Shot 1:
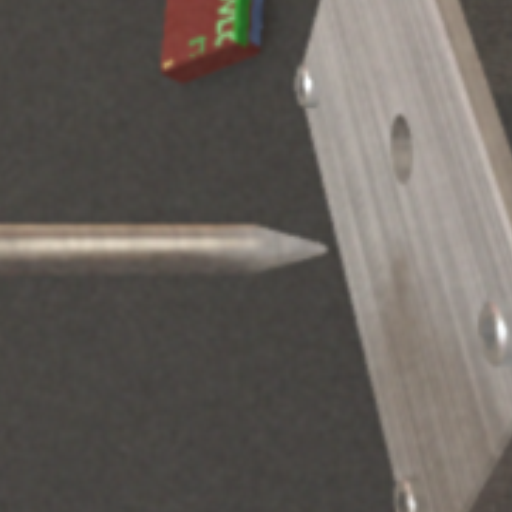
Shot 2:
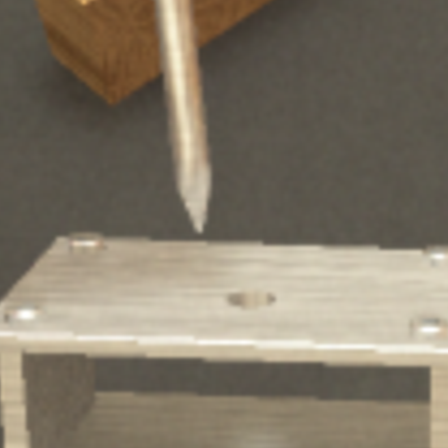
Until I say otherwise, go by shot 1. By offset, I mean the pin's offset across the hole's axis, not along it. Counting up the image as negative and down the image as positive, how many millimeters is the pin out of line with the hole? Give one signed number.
+9 mm

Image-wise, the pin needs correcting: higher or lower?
Higher

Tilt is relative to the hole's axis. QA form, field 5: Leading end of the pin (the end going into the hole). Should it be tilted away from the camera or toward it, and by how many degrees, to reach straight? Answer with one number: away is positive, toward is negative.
-6°
